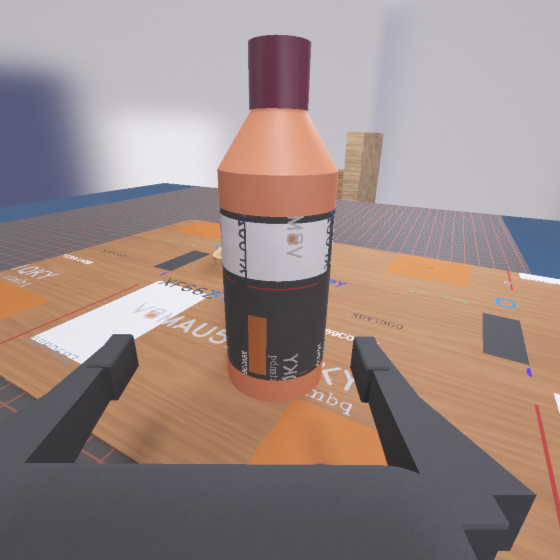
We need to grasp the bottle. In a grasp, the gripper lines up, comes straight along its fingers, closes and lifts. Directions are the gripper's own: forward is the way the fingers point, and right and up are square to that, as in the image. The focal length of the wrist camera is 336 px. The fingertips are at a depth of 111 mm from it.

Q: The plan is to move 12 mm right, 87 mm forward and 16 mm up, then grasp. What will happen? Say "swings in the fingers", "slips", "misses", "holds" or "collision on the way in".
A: holds
